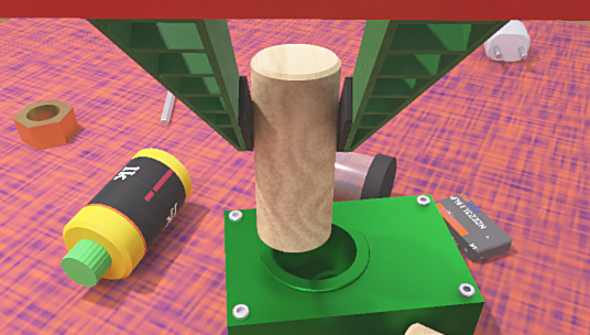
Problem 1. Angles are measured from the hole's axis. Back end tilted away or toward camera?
away
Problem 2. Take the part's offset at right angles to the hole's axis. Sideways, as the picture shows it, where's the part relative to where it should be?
Too far left
